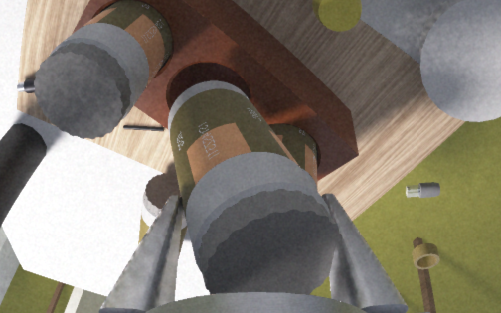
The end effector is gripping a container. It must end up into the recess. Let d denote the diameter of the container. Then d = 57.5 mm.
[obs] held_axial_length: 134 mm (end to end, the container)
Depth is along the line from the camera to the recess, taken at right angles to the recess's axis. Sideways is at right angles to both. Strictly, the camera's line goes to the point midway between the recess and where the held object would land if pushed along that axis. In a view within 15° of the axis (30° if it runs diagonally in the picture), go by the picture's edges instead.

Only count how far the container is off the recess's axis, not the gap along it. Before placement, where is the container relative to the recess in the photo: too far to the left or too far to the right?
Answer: It's too far to the right.
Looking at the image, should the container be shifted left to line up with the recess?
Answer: Yes
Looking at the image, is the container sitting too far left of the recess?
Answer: No
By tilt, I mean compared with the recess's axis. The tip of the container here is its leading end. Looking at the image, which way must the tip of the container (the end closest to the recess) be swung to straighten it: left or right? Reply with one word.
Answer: right
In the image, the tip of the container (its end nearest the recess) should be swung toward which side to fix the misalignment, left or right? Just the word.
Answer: right
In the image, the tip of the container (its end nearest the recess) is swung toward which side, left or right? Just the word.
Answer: left
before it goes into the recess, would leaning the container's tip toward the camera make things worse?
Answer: no
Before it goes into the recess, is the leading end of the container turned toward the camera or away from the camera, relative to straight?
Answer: away
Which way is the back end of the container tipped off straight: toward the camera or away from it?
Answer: The back end is tipped toward the camera.
